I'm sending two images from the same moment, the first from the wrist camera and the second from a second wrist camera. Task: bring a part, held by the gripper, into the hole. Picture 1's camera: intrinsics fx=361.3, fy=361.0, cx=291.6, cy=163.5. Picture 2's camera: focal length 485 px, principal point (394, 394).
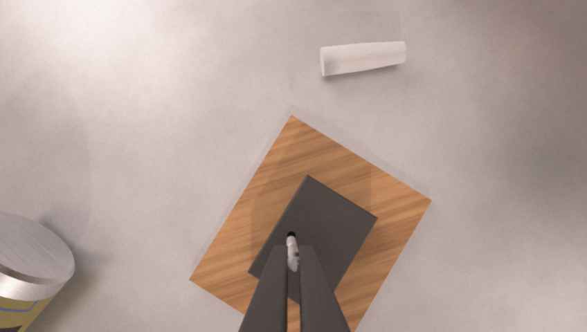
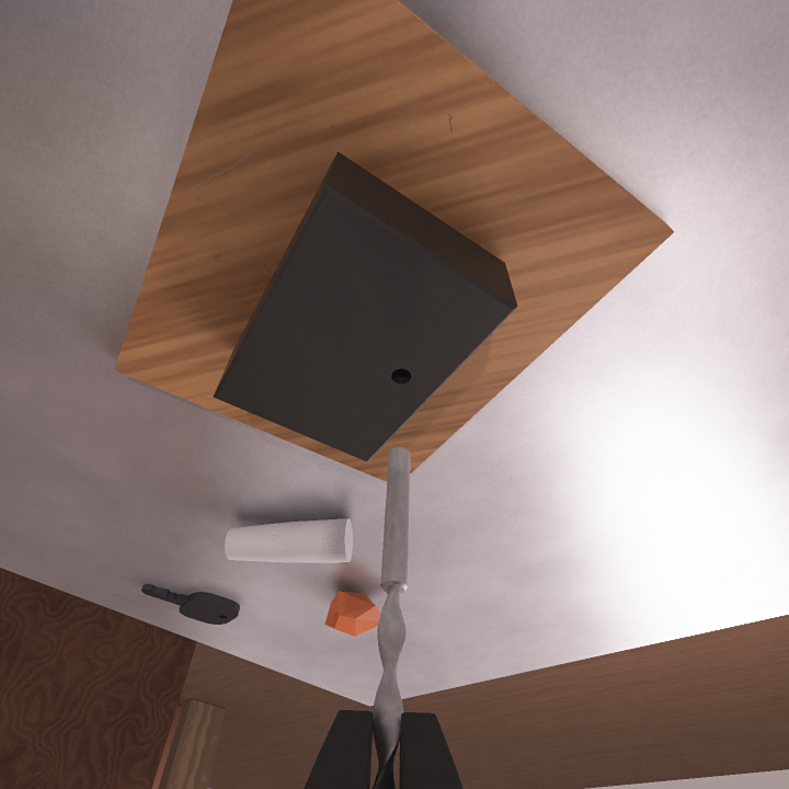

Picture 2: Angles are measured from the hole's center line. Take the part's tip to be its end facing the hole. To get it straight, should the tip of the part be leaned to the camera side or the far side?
Lean it 2.0° to the far side.
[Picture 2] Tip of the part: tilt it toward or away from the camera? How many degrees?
Away, 2.0°
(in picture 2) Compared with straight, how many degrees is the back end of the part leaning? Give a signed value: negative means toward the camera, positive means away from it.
+2.0°
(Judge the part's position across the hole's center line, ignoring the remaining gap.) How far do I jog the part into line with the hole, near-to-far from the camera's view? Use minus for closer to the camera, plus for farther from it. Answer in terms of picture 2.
-0.7 mm
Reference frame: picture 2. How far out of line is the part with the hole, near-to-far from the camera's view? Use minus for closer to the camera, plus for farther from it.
+0.7 mm
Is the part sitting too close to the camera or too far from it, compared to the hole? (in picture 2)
Too far
